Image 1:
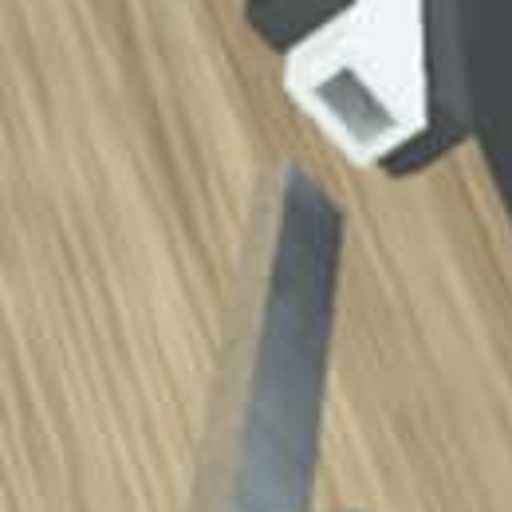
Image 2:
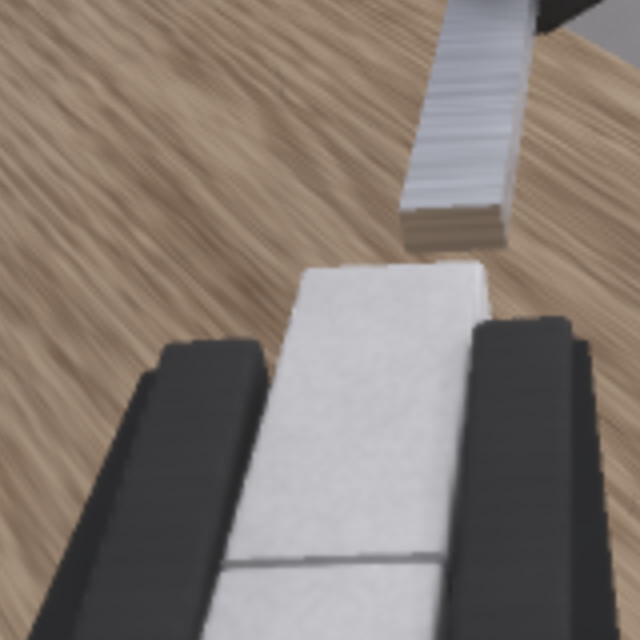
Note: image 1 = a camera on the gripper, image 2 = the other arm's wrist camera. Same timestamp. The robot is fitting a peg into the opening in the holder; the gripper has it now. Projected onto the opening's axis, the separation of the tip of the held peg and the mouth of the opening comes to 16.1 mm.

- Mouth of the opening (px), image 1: [355, 106]
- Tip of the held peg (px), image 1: [300, 196]
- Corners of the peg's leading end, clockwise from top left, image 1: [255, 178], [291, 155], [345, 214], [309, 236]
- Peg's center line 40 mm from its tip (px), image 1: [258, 462]
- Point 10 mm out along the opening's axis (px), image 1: [353, 150]
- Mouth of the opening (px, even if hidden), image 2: [401, 310]
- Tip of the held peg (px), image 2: [452, 229]
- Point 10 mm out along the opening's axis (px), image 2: [417, 226]
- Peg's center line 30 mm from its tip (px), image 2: [484, 54]
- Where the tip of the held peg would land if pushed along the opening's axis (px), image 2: [431, 362]
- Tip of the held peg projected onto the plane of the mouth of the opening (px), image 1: [307, 122]
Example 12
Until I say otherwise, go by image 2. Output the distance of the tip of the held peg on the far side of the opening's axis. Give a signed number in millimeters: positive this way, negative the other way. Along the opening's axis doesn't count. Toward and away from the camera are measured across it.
+4.9
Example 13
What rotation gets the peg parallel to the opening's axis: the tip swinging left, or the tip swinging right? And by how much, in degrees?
Right, 1 deg
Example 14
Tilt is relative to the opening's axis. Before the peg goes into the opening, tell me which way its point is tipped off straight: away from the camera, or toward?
Toward
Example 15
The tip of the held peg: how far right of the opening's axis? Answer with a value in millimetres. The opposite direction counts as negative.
+3.1
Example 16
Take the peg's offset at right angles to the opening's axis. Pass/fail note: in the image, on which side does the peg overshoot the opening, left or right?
Right
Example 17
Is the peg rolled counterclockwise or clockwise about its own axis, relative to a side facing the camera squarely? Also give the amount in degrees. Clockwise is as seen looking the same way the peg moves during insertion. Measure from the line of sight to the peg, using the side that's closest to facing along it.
Clockwise, 15 deg
